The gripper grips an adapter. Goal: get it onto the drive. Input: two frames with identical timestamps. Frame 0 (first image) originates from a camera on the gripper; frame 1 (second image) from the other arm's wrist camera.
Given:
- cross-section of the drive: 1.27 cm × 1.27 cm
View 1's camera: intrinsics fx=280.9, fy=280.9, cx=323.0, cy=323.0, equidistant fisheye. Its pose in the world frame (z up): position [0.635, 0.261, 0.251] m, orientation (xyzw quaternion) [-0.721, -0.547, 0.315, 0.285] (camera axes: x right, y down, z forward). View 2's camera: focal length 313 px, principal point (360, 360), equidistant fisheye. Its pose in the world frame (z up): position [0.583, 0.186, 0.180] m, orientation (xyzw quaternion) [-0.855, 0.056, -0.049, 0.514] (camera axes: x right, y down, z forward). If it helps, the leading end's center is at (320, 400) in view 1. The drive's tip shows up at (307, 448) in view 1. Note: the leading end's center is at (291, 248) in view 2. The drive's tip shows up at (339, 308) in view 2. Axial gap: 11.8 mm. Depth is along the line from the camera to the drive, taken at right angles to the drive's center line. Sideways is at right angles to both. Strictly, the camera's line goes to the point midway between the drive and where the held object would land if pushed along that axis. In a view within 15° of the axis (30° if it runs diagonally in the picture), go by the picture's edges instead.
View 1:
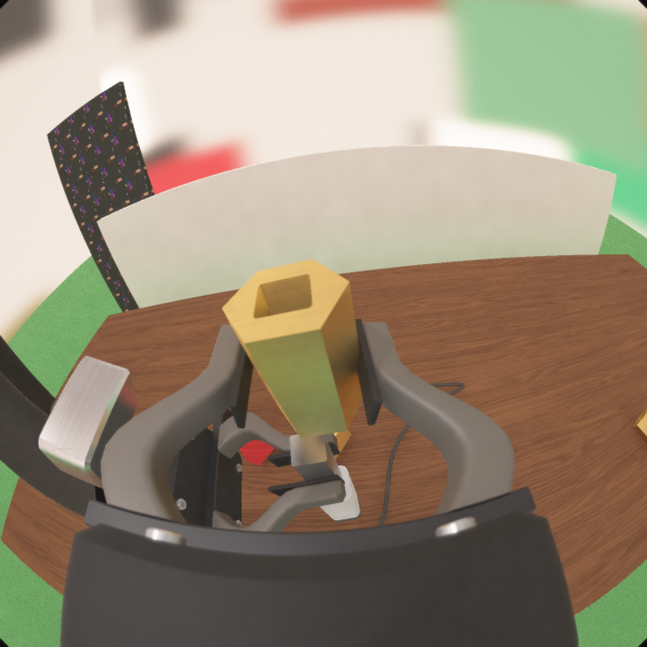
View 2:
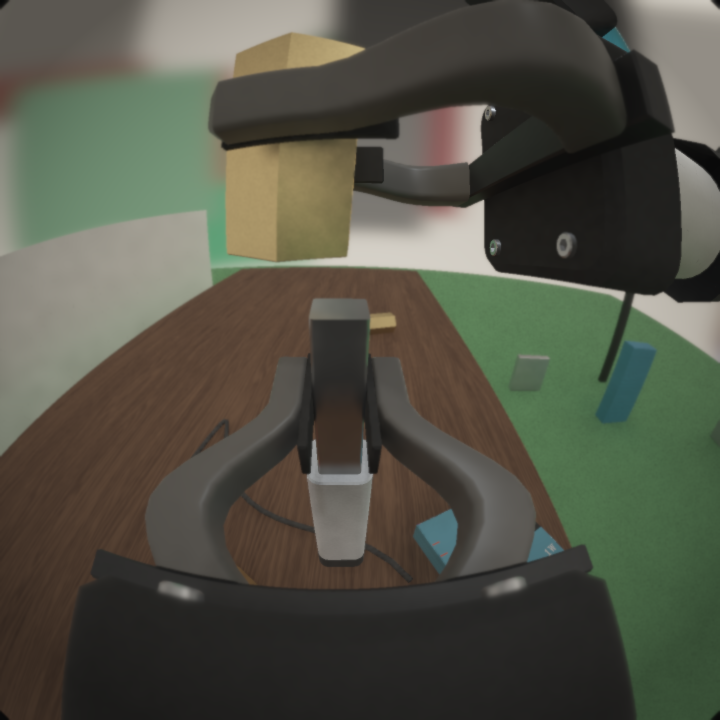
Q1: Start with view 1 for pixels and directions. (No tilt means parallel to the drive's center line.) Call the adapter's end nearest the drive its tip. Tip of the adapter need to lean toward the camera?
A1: Yes

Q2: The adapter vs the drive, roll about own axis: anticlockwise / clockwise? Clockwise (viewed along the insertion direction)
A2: Clockwise

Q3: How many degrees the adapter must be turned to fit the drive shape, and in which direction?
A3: 2° counterclockwise

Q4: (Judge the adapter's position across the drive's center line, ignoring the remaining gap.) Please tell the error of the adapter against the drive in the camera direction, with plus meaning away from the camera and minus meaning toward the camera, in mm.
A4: +8.8 mm
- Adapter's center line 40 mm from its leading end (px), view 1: (289, 314)
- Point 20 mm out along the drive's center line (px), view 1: (292, 421)
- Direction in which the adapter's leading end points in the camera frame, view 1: [0.18, 0.71, 0.68]
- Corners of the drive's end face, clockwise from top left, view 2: (313, 298), (366, 298), (370, 319), (308, 319)
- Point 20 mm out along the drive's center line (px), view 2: (341, 216)
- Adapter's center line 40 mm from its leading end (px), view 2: (301, 83)
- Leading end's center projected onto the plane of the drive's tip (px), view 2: (293, 295)
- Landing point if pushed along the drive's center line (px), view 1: (327, 417)
